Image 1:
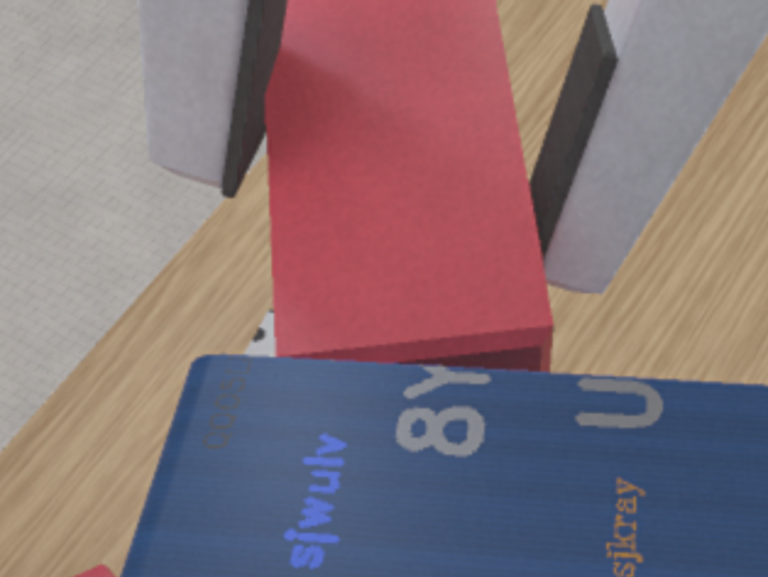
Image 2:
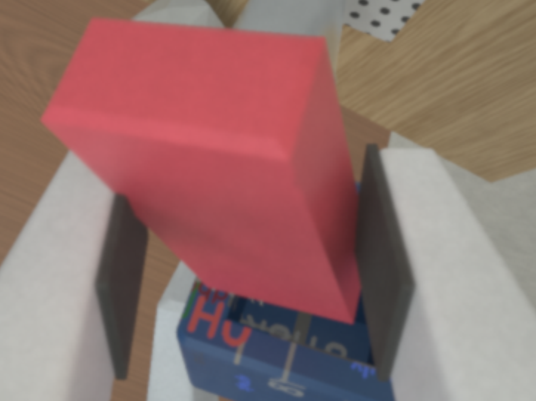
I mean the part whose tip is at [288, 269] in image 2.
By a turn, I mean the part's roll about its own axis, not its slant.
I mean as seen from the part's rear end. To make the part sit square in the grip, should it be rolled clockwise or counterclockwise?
counterclockwise

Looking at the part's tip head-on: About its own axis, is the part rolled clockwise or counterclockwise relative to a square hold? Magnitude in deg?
17.1° counterclockwise

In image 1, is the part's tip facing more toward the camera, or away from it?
toward

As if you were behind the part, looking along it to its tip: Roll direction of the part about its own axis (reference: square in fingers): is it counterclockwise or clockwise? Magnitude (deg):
17.1° clockwise
